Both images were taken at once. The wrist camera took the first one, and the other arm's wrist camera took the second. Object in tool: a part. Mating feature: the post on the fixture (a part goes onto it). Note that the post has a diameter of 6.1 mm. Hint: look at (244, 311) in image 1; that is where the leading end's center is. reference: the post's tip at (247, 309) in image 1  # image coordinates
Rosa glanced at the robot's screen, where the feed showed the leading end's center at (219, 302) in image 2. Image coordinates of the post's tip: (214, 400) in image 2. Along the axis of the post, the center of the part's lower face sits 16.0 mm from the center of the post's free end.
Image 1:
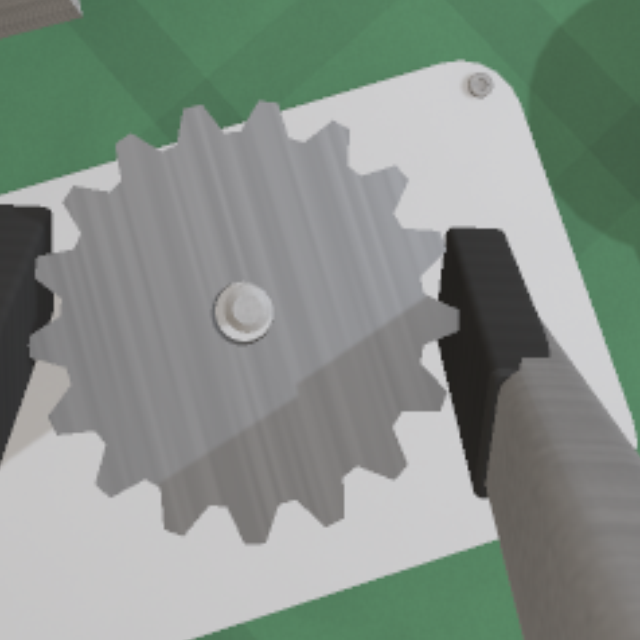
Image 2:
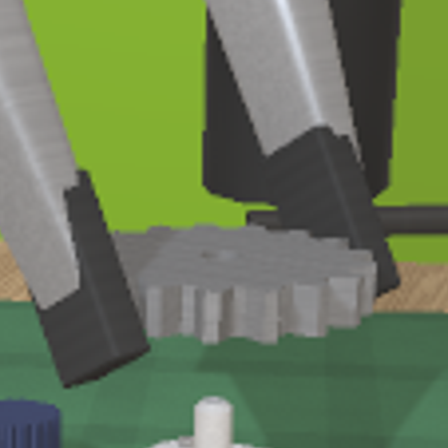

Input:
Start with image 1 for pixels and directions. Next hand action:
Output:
It's lined up and straight, so push it straight on.
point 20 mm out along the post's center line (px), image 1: (244, 314)
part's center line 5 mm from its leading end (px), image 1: (243, 312)
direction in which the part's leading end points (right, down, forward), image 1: [0.02, 0.21, 0.98]
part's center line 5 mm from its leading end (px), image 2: (221, 270)
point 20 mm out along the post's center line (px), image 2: (219, 276)
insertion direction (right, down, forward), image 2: [0.02, 0.91, 0.41]
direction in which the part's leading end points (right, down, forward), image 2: [0.00, 0.91, 0.40]
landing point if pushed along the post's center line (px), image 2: (215, 401)
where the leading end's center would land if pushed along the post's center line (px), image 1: (246, 306)
